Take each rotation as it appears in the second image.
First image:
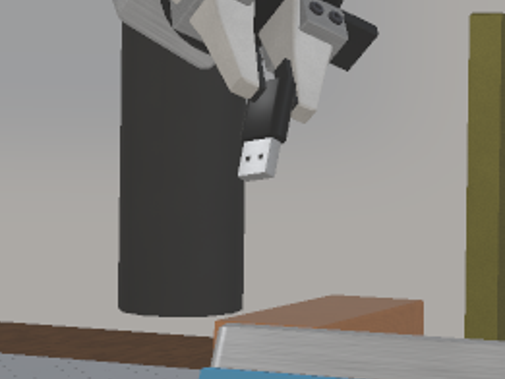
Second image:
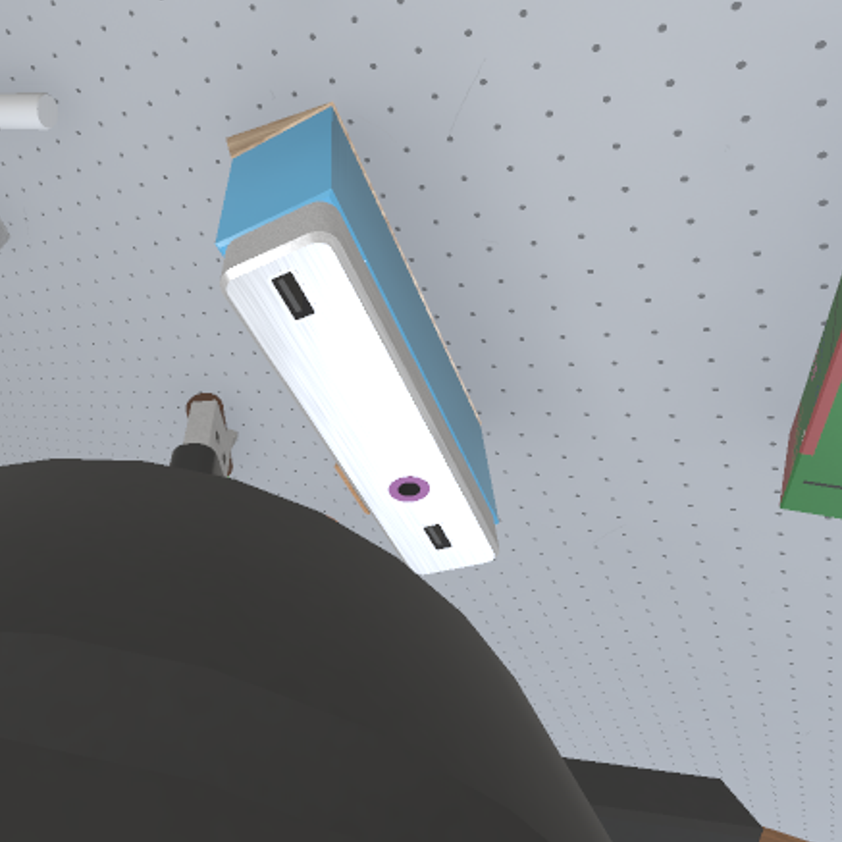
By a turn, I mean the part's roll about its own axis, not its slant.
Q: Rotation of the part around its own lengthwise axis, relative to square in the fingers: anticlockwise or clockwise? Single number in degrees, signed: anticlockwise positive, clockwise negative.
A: 16.1
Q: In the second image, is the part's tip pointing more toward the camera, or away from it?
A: away
